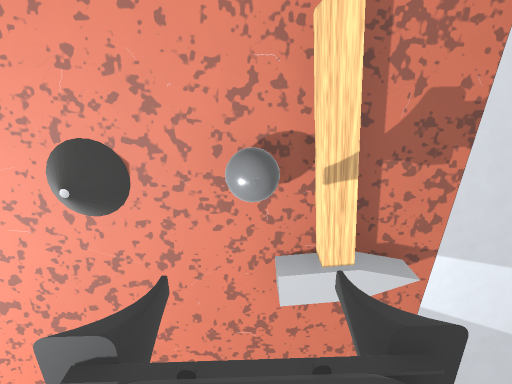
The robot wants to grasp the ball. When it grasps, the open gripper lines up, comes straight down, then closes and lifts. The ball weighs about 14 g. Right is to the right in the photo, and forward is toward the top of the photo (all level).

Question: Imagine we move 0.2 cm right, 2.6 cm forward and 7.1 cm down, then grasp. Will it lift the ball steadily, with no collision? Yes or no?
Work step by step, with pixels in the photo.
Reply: Open fingertips: [196, 178] and [311, 175]
Their height above the table: 2.1 cm
Way in: clear.
The fingers overlap it by 1.4 cm from their tips.
Width at the pads: 3.3 cm
Once gripped, the pads press on it about 10° from head-on.
Weight: about 14 g
Center of mass: [252, 174], 0.0 cm horizontally from the middle of where it's gripped
The pads can hold that.
Answer: Yes

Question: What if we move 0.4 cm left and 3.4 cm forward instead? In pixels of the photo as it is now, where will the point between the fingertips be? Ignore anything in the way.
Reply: [242, 211]

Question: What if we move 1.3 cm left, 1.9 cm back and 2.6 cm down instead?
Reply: [228, 280]

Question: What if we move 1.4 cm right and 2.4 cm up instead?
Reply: [293, 324]

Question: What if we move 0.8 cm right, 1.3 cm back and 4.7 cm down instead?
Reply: [265, 250]

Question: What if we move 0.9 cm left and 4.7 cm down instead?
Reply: [235, 231]

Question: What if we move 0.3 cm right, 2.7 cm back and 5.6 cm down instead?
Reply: [255, 261]

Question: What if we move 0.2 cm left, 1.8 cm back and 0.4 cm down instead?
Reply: [248, 309]
